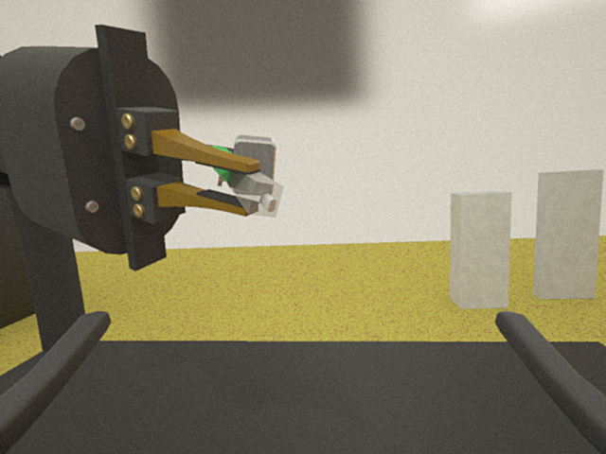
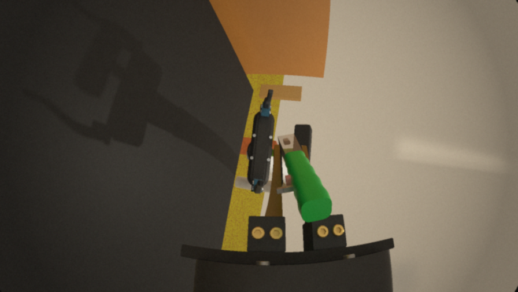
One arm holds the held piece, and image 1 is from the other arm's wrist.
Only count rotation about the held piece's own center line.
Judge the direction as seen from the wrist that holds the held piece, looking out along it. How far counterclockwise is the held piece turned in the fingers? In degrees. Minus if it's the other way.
+13
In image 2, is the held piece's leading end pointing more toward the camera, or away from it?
away
